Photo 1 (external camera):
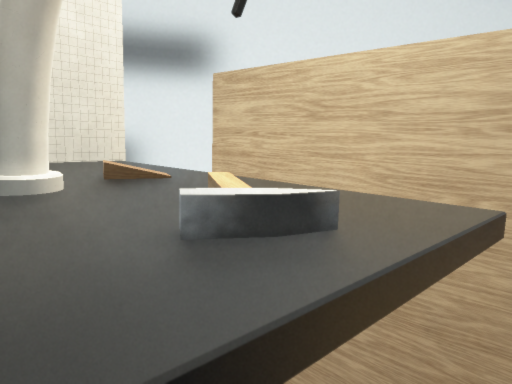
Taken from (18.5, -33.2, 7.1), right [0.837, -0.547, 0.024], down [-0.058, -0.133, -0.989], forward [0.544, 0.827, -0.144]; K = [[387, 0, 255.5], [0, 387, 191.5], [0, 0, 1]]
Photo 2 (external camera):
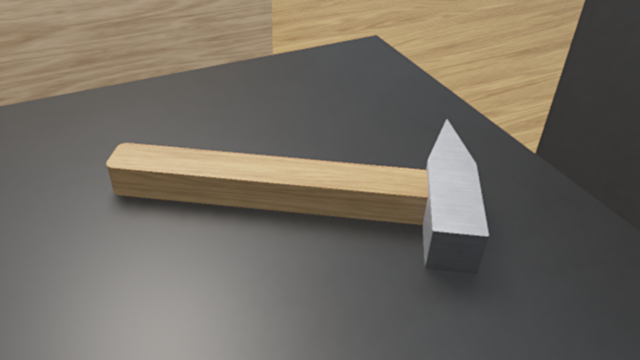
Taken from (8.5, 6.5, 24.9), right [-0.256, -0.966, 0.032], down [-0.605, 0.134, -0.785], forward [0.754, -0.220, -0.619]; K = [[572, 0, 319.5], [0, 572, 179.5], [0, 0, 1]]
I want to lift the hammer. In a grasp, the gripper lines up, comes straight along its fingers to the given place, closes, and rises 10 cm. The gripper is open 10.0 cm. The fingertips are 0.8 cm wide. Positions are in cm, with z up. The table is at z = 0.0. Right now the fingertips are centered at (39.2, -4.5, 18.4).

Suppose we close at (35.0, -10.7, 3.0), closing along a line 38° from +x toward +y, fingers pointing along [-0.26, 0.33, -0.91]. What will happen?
It slips out of the fingers as they lift.
